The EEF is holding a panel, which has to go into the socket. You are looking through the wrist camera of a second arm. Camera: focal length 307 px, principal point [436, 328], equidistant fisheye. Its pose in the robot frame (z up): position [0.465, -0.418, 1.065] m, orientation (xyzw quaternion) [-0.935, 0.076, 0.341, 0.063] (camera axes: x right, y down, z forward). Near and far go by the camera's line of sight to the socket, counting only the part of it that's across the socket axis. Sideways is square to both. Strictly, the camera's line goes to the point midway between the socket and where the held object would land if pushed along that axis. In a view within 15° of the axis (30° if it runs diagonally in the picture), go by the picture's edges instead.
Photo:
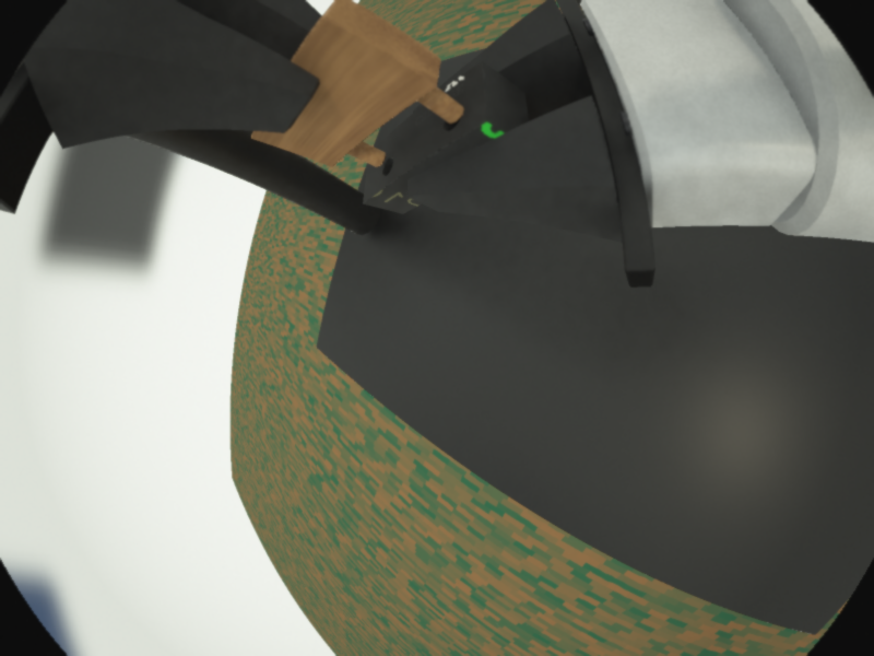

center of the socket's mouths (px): [415, 145]
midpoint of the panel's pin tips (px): [414, 139]
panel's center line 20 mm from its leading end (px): [354, 106]
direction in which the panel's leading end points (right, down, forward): [0.70, 0.11, 0.70]
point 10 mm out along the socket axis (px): [385, 133]
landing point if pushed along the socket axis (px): [420, 141]
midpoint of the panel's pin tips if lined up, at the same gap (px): [409, 142]
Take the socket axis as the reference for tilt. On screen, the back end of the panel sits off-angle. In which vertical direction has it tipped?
Up
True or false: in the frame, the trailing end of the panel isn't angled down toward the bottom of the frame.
True
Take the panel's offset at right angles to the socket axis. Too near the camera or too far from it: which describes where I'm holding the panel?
Too near the camera.
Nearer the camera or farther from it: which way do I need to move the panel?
Farther from it.
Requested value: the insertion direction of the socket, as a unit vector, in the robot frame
[0.19, 0.00, -0.98]
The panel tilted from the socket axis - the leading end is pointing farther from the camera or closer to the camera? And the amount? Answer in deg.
1.5° farther
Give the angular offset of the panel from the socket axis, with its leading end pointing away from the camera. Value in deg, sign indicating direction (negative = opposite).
1.5
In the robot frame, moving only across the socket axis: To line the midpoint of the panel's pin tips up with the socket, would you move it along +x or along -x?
-x
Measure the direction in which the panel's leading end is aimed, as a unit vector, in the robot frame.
[0.07, -0.06, -1.00]
